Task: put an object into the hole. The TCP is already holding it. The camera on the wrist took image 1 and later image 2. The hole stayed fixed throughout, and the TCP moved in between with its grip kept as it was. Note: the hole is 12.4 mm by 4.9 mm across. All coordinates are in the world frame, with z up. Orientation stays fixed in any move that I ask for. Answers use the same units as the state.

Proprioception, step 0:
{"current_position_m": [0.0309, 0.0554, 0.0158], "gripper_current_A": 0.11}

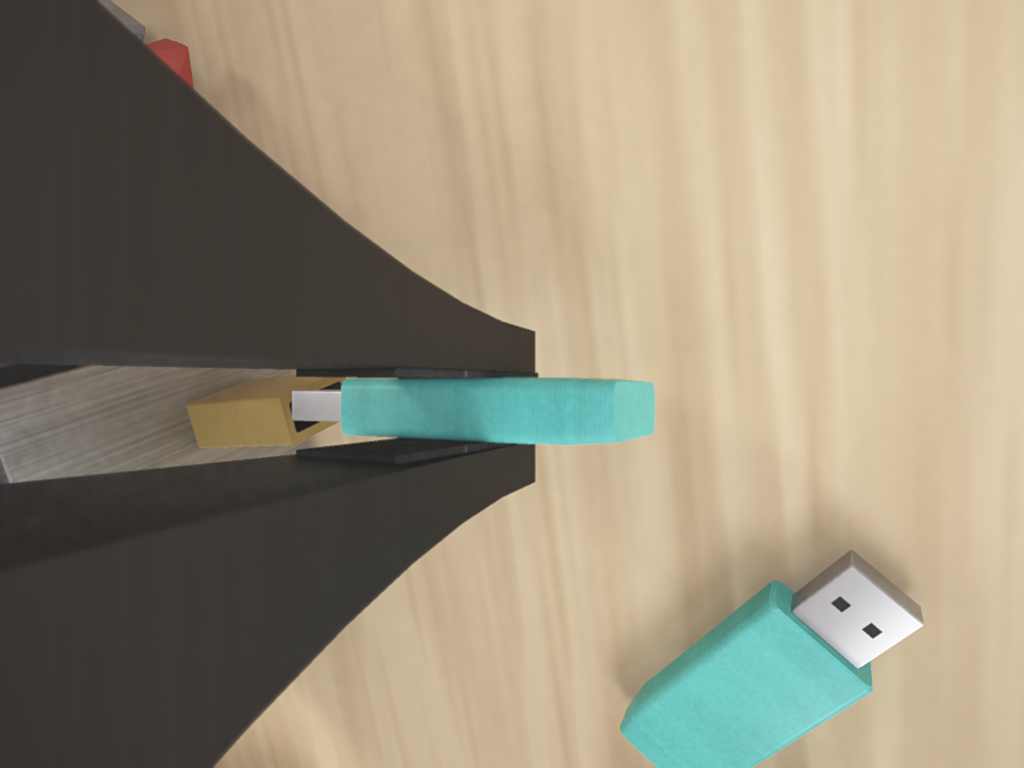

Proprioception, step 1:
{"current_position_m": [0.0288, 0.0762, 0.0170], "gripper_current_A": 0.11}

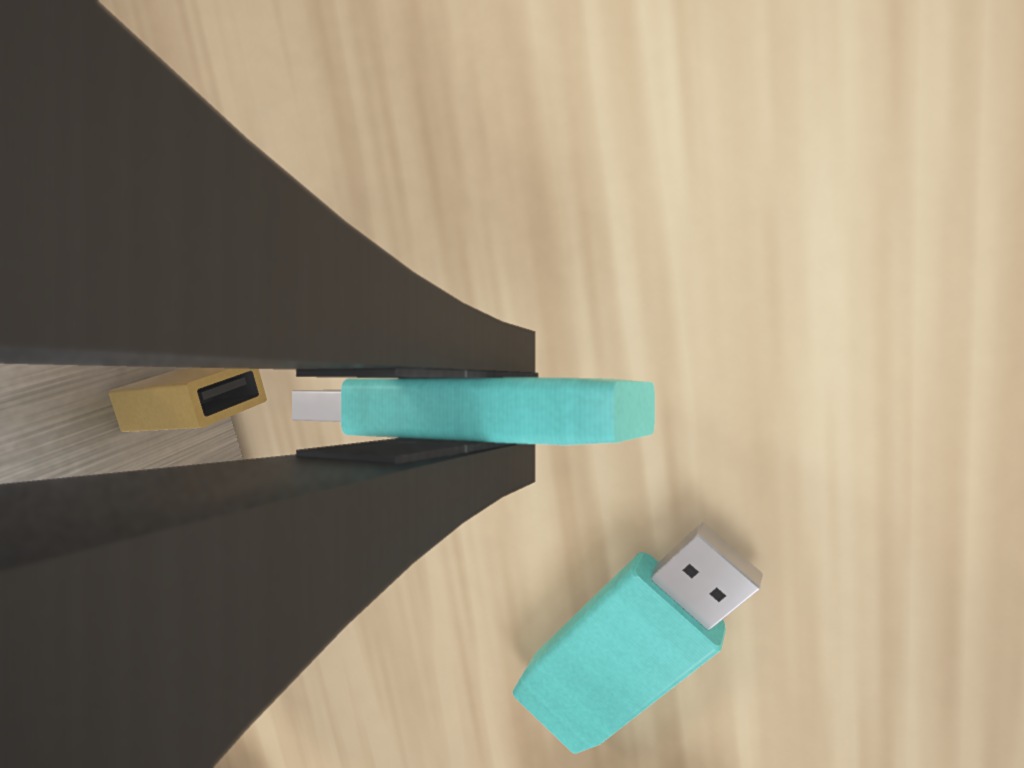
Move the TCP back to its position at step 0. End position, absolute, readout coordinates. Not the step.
[0.0309, 0.0554, 0.0158]

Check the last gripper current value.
0.11 A
